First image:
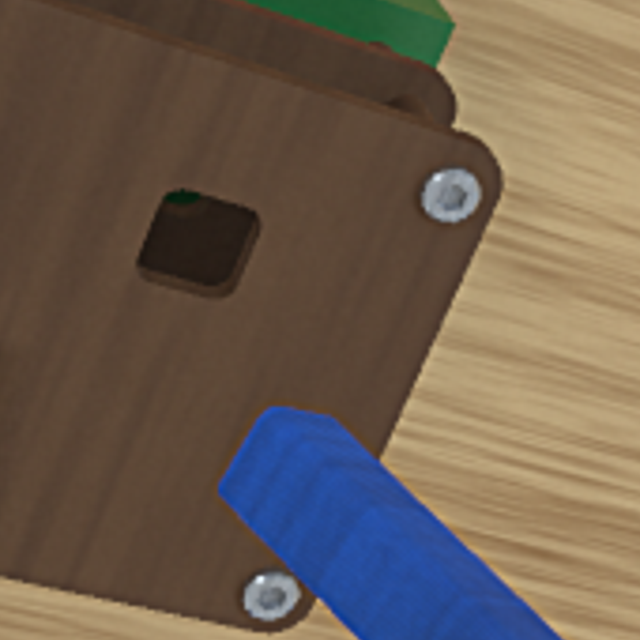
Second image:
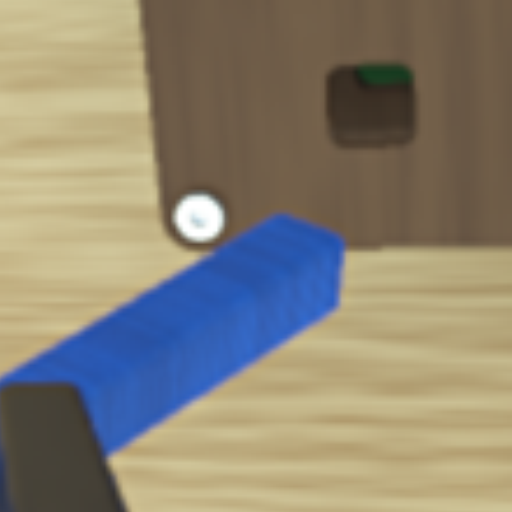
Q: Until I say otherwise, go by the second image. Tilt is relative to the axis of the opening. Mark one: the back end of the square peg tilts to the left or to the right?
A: left
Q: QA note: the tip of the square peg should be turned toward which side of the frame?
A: Left
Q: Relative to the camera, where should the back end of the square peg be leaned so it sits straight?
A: Toward the camera
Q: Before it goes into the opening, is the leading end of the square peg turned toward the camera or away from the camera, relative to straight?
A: toward
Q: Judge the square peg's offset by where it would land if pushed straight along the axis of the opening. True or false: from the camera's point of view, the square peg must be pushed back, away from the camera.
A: False
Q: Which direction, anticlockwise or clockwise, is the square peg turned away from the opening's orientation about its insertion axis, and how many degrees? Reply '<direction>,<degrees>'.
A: clockwise,9
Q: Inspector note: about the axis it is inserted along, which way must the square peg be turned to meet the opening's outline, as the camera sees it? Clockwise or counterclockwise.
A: counterclockwise
